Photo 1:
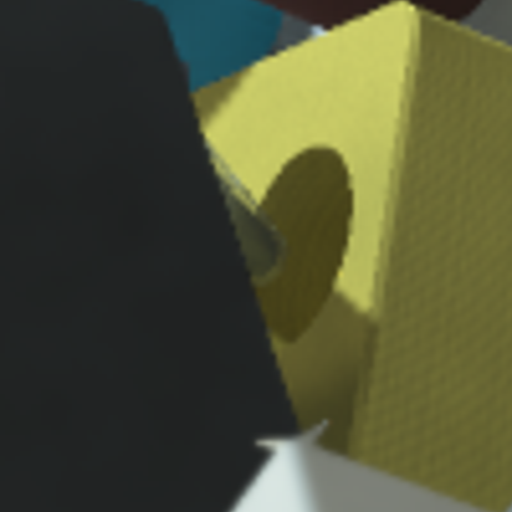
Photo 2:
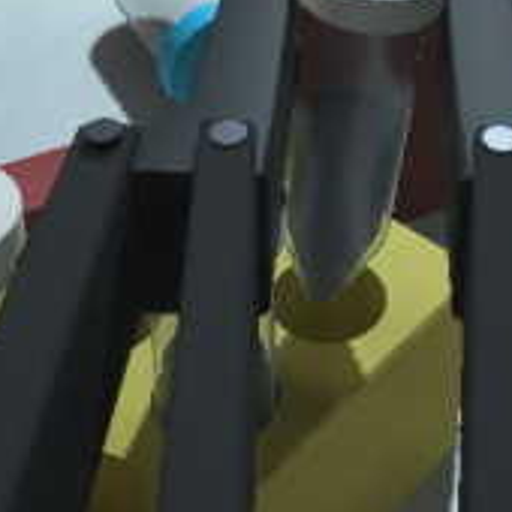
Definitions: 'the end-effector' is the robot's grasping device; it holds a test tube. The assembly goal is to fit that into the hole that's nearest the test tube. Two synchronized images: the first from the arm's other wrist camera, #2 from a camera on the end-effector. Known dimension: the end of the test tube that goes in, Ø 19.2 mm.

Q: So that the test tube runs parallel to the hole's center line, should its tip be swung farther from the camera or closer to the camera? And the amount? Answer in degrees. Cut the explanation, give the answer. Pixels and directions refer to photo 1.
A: 5.5 deg closer
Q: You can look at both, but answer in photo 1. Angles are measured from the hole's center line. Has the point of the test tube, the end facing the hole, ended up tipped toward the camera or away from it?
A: Away from it
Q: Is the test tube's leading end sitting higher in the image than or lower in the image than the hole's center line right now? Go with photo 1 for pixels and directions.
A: lower
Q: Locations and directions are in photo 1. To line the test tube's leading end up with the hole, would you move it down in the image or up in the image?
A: up
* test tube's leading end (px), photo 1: [272, 259]
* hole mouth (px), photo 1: [293, 246]
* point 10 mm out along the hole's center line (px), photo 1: [203, 210]
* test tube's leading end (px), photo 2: [320, 295]
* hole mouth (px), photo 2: [328, 297]
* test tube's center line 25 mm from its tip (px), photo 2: [337, 185]
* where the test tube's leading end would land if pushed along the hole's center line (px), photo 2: [320, 304]
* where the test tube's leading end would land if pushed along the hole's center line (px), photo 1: [289, 266]
